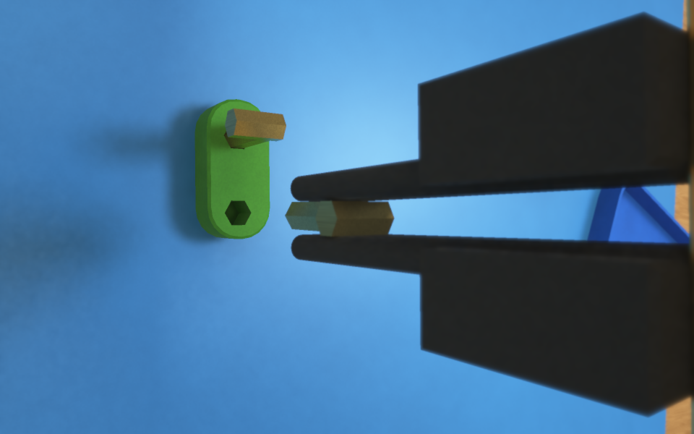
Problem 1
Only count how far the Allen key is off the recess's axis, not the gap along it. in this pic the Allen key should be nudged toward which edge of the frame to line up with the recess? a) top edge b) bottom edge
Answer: a

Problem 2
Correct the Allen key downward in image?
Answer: No

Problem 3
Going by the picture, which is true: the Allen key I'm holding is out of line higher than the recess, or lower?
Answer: lower

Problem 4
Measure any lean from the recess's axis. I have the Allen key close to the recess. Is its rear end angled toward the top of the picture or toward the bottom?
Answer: Bottom

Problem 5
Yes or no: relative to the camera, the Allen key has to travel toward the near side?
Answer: Yes

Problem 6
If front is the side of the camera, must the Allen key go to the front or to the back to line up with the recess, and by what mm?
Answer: To the front, 3 mm.
